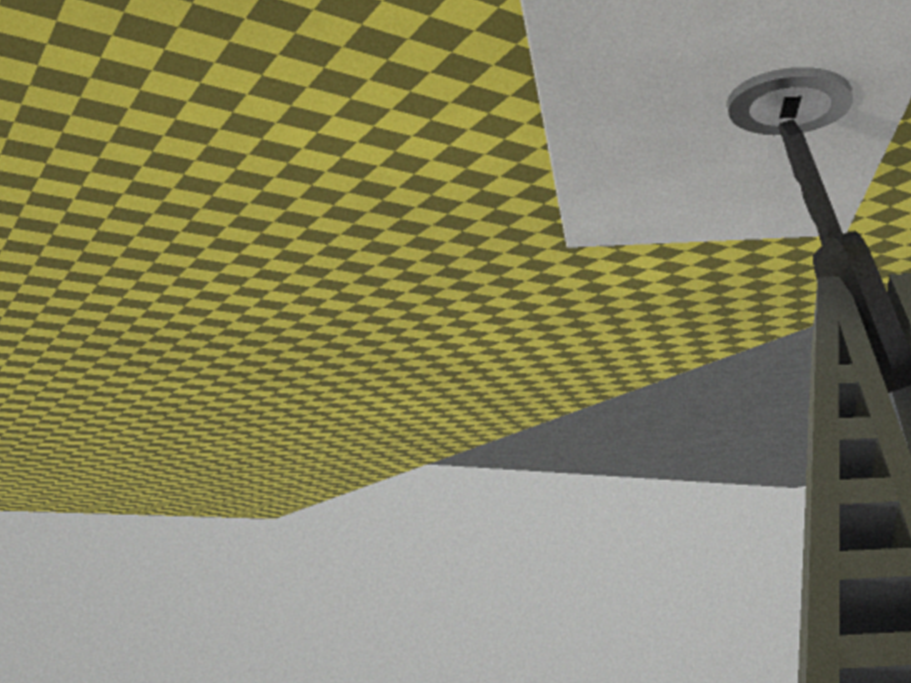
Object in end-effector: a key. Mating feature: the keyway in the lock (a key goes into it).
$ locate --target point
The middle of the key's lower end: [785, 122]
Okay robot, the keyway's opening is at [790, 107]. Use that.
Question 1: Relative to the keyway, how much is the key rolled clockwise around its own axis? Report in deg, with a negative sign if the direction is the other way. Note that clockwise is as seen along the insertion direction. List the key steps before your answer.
Across its tip, its midline runs from [778, 124] to [792, 120]
Matched to the keyway, that would run from [778, 124] to [792, 120]
So it's rolled about 0°
=> 0
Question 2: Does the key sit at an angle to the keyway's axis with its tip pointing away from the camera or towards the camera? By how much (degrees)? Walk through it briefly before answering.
If it were straight, the key would be seen about 63° from end-on
It's seen about 77° from end-on
Its back end leans 77 - 63 = 14° away from the camera, so its tip points towards the camera
=> 14 deg towards
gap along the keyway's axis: 2.1 mm
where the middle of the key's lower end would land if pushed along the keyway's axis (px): [783, 110]
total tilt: 19 deg
